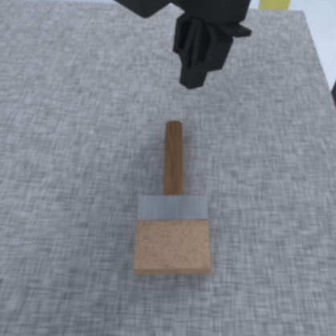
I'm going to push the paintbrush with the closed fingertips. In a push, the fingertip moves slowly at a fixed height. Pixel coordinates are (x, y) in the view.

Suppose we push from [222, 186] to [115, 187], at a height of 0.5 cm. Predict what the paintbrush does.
It slides, and turns counterclockwise by about 50° (seen from above).
